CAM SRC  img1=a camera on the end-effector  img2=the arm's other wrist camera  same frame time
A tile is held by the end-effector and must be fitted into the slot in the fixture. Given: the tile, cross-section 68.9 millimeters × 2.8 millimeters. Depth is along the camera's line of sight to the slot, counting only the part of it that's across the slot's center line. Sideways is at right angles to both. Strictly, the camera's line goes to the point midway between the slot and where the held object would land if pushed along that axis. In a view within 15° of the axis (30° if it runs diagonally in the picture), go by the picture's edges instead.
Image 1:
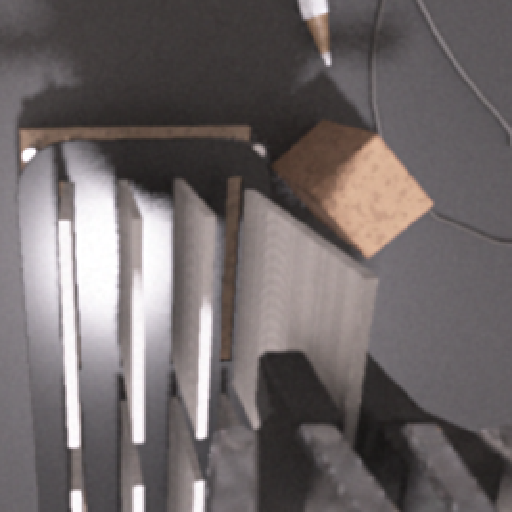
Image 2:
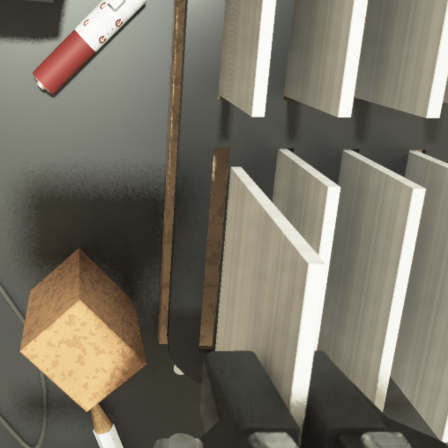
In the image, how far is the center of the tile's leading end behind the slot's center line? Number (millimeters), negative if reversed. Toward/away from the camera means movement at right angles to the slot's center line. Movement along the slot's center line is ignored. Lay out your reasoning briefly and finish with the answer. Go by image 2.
Image 2: leading end at [225, 281], slot at [213, 255]
Image 1: leading end at [242, 292], slot at [230, 274]
Let g be the gap along the axis, d the offset away from image 2's camera, and s the offset to the right in image 2
s ≈ 0.5 mm
In image 2 it looks 8.3 mm out along the axis: 0.39 g + 0.92 d = 8.3
In image 1 it looks 7.0 mm out along the axis: 0.45 g - 0.87 d - 0.17 s = 7.0
Solving: g = 18.2 mm, d = 1.3 mm
So: 1.3
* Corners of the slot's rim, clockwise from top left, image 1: [228, 177], [242, 177], [231, 361], [219, 362]
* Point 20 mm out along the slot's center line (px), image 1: [247, 297]
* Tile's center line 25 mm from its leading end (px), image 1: [268, 328]
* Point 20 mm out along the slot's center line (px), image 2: [223, 280]
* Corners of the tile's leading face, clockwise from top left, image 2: [230, 167], [240, 167], [221, 382], [212, 382]
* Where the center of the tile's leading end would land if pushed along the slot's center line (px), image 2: [216, 258]
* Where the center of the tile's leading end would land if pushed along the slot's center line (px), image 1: [227, 272]
